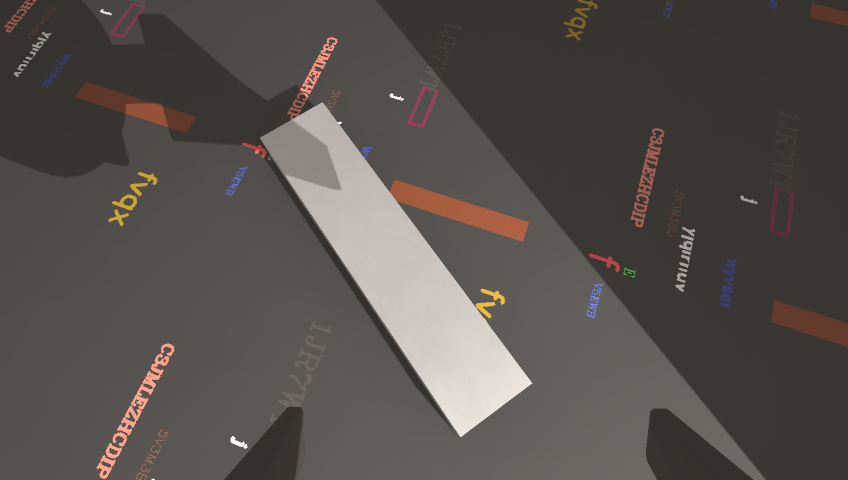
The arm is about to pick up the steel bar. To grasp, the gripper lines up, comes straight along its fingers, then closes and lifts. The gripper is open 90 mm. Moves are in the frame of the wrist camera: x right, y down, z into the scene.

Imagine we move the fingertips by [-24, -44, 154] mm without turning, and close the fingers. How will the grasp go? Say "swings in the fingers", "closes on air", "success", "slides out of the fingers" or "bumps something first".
slides out of the fingers

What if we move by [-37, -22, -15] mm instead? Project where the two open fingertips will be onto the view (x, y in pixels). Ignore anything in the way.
[134, 360] and [517, 360]

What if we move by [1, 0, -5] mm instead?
[304, 437] and [661, 439]
